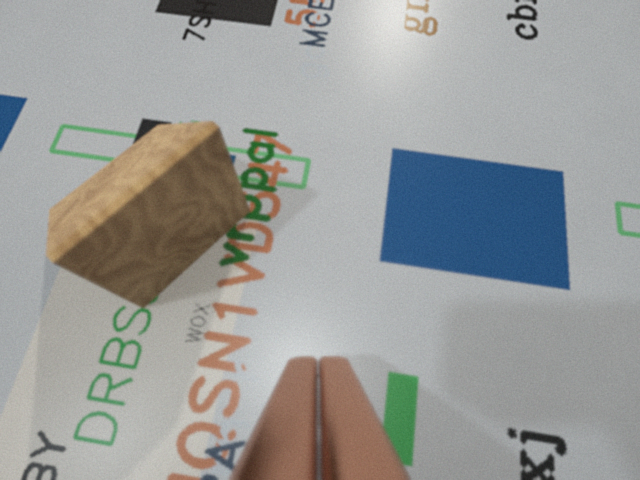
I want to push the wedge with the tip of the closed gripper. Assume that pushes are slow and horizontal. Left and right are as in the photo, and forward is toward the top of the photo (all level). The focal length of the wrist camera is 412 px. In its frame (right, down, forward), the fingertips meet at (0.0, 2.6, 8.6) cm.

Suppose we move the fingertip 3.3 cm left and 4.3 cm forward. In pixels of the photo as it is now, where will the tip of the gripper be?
(184, 184)

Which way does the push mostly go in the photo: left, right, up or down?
up

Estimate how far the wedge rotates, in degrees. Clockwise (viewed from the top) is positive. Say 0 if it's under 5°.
-21

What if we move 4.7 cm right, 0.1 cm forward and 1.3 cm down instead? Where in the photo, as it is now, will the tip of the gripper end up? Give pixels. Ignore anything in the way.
(514, 365)

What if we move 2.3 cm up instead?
(318, 355)

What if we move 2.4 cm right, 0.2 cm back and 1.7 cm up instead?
(458, 372)

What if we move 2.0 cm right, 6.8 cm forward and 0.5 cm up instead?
(397, 85)

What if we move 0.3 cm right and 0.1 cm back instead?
(331, 370)

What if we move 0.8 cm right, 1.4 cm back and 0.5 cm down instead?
(358, 440)

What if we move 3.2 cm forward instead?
(318, 224)
